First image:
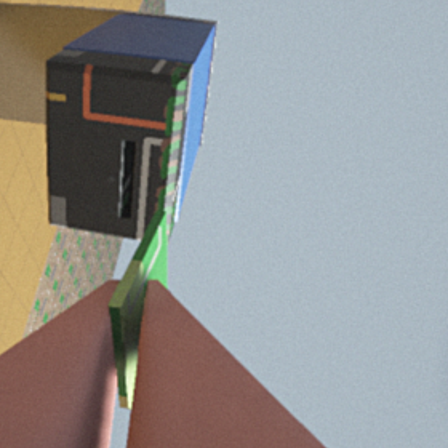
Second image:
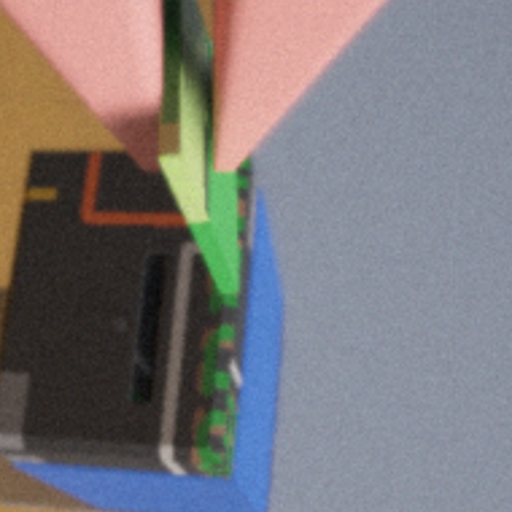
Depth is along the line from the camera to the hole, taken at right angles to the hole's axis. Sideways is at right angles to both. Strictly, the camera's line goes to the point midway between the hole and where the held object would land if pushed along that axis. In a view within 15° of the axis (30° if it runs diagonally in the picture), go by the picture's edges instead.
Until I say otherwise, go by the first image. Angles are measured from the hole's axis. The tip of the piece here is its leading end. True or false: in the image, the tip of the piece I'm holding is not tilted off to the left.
True
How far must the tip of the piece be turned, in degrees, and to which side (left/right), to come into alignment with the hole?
4 degrees, left
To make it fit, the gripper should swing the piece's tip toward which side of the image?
Left
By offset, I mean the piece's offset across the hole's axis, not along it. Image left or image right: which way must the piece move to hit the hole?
Image left
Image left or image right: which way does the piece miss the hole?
Image right
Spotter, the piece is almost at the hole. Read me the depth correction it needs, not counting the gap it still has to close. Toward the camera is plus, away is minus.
-8.5 mm
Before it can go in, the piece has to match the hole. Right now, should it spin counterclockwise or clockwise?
clockwise
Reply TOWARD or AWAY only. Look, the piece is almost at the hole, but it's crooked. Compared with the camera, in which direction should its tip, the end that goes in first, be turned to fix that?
TOWARD
